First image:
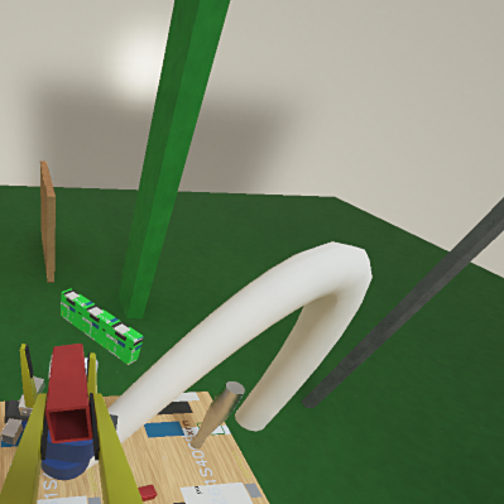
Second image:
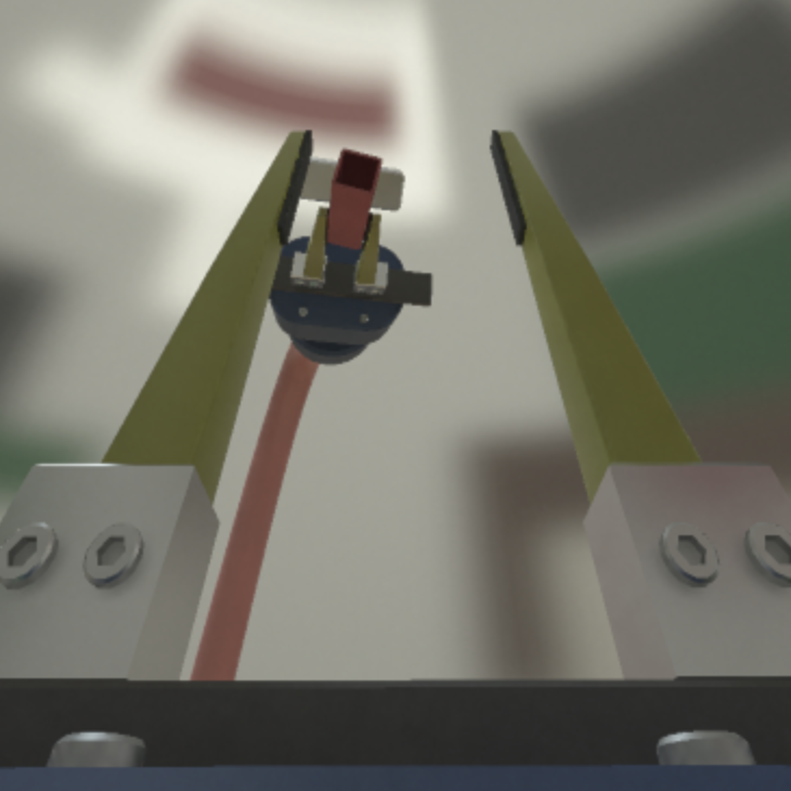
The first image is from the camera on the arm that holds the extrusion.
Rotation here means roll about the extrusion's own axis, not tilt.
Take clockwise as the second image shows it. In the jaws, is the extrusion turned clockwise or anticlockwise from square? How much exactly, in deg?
Clockwise, 8°
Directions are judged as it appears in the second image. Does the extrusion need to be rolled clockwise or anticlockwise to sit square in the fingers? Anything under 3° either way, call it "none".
Anticlockwise
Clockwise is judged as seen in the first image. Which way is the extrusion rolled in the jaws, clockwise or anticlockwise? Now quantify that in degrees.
Anticlockwise, 8°
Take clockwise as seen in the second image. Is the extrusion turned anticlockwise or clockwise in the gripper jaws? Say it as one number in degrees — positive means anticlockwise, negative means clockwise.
-8
